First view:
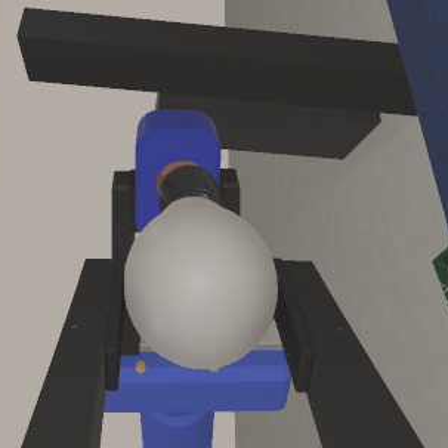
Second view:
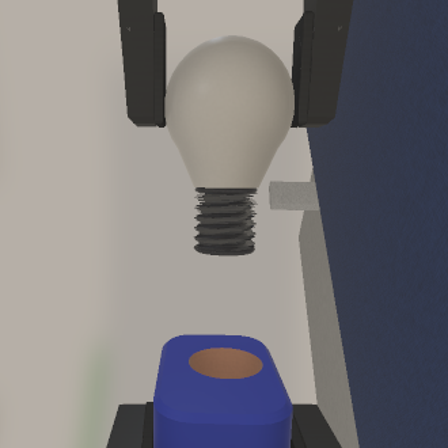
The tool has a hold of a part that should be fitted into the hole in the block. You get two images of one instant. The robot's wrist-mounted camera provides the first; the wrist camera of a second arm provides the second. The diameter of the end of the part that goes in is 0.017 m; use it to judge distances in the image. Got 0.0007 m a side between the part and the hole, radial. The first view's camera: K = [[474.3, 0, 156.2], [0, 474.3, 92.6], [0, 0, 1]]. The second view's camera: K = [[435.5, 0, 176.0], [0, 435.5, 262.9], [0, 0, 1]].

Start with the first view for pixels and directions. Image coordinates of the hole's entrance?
(182, 184)
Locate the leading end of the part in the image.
(188, 189)
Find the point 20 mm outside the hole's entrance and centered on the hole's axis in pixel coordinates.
(186, 218)
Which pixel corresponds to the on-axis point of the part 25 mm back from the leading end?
(195, 245)
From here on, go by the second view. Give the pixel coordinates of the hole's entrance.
(225, 362)
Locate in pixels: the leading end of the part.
(224, 250)
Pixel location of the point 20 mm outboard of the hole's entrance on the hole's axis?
(227, 285)
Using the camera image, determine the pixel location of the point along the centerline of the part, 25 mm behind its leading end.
(227, 155)
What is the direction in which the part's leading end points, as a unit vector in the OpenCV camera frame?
[-0.01, 0.98, 0.20]
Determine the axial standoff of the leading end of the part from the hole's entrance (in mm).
26.0
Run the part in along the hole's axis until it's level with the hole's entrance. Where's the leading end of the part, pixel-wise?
(221, 340)
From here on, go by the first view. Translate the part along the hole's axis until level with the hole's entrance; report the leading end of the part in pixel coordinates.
(184, 147)
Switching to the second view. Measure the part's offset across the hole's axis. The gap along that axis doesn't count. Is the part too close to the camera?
No.
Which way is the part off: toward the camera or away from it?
Away from the camera, 14.2 mm.
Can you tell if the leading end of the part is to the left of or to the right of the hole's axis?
Left
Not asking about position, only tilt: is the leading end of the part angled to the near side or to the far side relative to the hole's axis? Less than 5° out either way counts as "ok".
ok
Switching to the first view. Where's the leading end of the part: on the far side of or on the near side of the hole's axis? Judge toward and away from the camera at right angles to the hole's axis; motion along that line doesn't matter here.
Near side
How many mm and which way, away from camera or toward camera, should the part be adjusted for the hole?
14.1 mm away from the camera.
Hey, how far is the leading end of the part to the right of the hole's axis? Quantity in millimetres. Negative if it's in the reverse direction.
1.7
